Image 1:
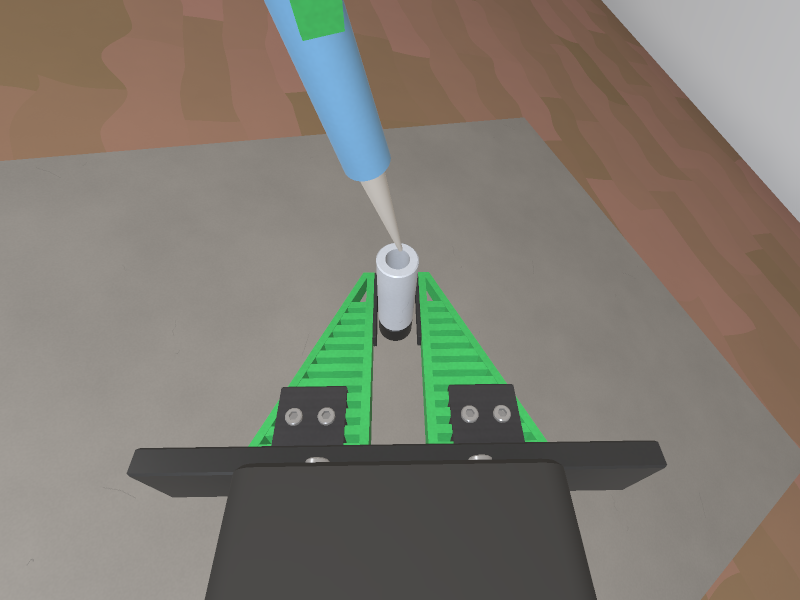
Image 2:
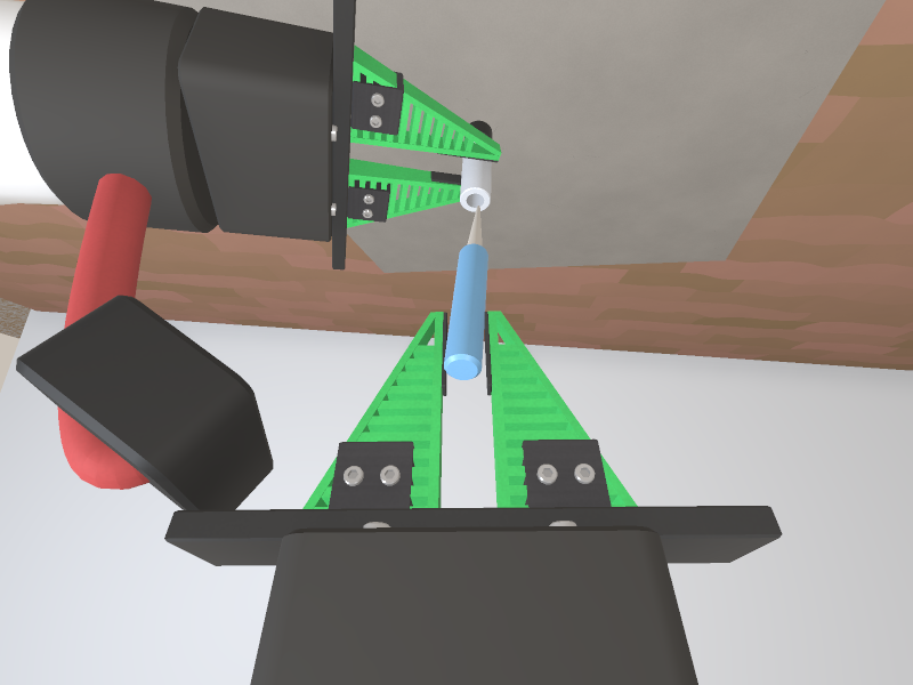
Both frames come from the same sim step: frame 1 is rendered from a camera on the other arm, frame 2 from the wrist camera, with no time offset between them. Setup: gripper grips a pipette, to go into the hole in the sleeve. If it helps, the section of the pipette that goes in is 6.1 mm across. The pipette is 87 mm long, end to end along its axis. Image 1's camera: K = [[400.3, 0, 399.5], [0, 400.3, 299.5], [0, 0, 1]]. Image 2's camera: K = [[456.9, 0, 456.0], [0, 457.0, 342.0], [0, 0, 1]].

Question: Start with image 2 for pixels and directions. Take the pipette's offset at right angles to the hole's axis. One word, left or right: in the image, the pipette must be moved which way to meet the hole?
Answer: left
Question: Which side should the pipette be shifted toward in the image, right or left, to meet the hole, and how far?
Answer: Left, 1 mm
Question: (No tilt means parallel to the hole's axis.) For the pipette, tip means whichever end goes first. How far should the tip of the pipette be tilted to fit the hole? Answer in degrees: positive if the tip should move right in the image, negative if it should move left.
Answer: -2°
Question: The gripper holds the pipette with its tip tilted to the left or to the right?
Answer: The tip is tilted to the right.
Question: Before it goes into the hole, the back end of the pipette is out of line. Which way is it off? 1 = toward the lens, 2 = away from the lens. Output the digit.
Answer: 1
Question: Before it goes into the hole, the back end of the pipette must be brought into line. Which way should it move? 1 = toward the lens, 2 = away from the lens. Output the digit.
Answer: 2
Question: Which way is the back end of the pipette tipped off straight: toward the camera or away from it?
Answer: The back end is tipped toward the camera.
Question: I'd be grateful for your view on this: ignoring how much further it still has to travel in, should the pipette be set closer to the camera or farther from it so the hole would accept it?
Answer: closer
